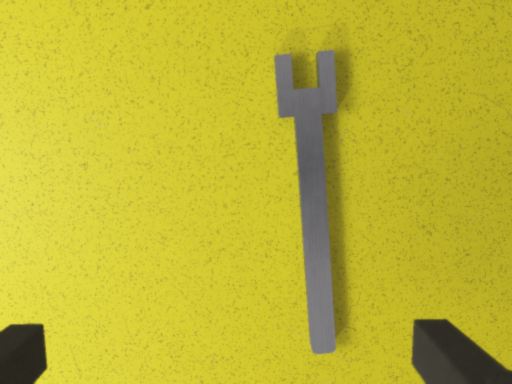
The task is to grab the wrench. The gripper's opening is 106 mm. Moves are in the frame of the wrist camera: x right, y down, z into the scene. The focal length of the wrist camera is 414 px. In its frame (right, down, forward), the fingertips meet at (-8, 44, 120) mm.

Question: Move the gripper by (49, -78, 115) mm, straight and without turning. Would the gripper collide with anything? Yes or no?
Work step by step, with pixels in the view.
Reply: Path of the gripper's tip: (229, 344) to (328, 132)
Height above the table: 110 mm to -15 mm
After 130 mm, a finger hits the table at (221, 133).
Answer: Yes

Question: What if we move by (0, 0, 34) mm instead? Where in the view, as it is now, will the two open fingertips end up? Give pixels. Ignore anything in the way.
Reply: (92, 312) and (377, 309)
